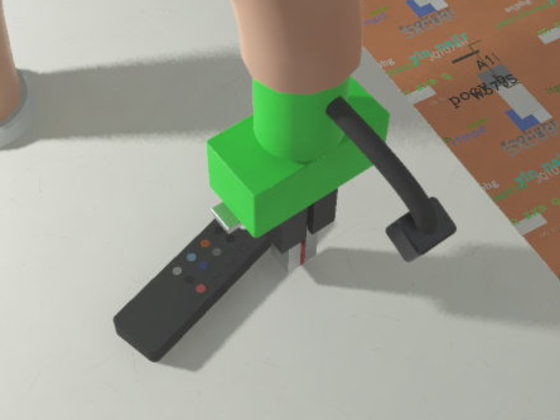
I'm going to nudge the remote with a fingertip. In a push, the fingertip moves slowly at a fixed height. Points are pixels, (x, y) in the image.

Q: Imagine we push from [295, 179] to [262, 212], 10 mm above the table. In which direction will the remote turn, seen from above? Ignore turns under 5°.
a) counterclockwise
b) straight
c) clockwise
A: b
